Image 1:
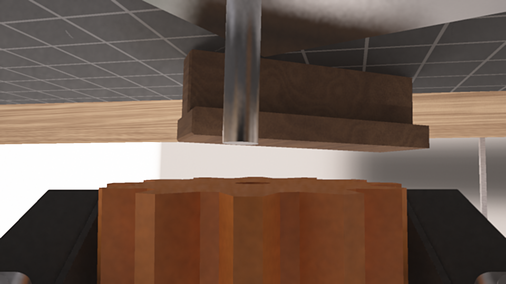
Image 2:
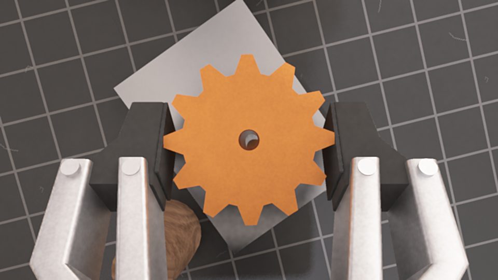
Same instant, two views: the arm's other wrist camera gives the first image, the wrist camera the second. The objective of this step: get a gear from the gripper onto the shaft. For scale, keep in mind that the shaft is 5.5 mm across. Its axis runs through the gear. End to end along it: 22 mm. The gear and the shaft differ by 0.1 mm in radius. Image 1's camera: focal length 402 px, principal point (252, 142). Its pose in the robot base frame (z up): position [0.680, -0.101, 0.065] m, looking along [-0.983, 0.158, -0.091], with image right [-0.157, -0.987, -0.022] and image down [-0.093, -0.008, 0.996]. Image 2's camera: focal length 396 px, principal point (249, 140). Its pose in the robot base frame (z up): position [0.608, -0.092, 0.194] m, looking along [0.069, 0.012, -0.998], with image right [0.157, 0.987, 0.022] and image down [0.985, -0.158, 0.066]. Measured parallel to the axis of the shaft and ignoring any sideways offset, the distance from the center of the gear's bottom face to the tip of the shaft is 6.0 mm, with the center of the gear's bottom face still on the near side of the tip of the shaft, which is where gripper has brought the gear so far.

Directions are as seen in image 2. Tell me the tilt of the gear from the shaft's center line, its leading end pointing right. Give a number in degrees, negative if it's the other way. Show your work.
Leading end at (248, 138)
20 mm back along its center line: (248, 139)
If it were straight, that would be at (250, 143)
The difference has a component of 1.6 px left
At about 3.63 px/mm, that's 1.6 / 3.63 = 0.4 mm
Its back end leans asin(0.4 / 20) = 1° that way, so its leading end points right
Answer: 1

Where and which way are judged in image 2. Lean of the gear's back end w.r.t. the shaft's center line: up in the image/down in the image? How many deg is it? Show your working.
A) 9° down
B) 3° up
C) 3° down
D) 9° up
Leading end at (248, 138)
20 mm back along its center line: (248, 139)
If it were straight, that would be at (250, 143)
The difference has a component of 3.5 px up in the image
At about 3.62 px/mm, that's 3.5 / 3.62 = 1.0 mm
Its back end leans asin(1.0 / 20) = 3° that way, so its leading end points down in the image
Answer: B

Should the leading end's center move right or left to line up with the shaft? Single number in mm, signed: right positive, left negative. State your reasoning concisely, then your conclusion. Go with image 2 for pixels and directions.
Leading end at (248, 138), shaft at (254, 147)
Gap along the axis ≈ 6.0 mm
Pushed straight on, it lands at (248, 137)
Its miss has a component of 6.0 px left
Scale that way ≈ 2.93 px/mm
Offset = 6.0 / 2.93 = 2.0 mm
Answer: 2.0

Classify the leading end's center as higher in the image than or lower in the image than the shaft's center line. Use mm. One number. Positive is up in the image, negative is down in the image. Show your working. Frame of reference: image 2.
Leading end at (248, 138), shaft at (254, 147)
Gap along the axis ≈ 6.0 mm
Pushed straight on, it lands at (248, 137)
Its miss has a component of 9.4 px up in the image
Scale that way ≈ 2.92 px/mm
Offset = 9.4 / 2.92 = 3.2 mm
Answer: 3.2

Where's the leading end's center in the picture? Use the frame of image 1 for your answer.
(252, 183)

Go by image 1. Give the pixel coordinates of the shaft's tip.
(240, 143)

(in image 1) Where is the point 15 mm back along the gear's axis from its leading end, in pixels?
(252, 277)

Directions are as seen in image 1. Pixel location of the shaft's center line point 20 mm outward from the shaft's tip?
(237, 277)

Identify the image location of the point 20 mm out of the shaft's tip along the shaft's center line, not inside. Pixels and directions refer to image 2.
(257, 152)

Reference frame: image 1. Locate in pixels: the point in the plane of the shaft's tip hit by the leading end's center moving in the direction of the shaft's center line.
(253, 145)

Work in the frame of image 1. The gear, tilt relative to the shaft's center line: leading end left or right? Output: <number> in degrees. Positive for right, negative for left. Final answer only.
-1

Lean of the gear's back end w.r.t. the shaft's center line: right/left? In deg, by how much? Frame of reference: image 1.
Right, 1°
